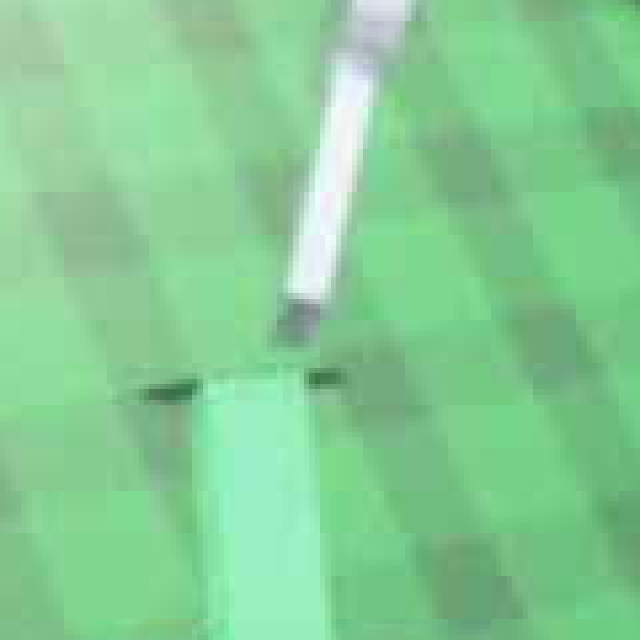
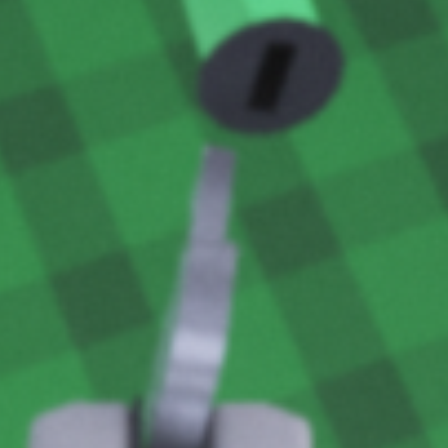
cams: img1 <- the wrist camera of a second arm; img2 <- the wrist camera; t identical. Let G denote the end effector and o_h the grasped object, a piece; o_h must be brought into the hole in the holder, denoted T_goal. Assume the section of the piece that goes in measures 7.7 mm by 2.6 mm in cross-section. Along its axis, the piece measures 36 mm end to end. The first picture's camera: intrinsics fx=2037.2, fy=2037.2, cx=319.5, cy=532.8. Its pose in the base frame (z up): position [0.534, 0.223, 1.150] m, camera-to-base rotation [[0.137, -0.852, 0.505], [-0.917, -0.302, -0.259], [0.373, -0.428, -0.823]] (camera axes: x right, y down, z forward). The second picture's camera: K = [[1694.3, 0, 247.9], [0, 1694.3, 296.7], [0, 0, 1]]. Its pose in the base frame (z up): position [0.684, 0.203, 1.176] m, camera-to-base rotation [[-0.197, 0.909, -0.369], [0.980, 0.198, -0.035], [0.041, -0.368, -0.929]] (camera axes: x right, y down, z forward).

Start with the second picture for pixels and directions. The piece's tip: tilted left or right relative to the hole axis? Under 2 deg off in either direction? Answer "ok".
Right
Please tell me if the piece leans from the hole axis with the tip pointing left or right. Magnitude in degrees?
14 deg right
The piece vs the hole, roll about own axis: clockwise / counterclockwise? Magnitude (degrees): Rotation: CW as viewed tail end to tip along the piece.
1 deg counterclockwise
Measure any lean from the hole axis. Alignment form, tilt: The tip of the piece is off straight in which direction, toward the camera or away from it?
The tip is off straight by 11° away from the camera.
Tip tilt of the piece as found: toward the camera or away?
As found, the tip is tilted 11° away from the camera.
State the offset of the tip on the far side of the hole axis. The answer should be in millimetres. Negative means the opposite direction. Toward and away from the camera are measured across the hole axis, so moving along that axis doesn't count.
4.4
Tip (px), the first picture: [287, 345]
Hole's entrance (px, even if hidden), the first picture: [244, 387]
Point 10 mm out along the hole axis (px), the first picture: [229, 236]
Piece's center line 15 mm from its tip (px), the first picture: [334, 137]
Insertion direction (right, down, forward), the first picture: [0.10, 0.99, -0.04]
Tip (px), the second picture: [214, 162]
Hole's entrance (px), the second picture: [271, 77]
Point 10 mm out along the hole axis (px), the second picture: [297, 151]
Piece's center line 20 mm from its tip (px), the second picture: [193, 306]
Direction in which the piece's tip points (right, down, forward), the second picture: [0.07, -0.65, 0.76]
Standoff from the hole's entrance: 3.5 mm
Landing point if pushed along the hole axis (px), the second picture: [207, 136]
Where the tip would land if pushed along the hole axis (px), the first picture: [292, 396]
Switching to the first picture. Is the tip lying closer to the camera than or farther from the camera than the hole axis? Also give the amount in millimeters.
7.8 mm farther
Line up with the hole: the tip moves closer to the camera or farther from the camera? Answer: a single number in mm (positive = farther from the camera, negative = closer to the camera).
-7.8
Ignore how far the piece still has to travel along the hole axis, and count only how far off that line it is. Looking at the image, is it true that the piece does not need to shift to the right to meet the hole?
Yes
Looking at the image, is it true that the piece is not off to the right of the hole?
No
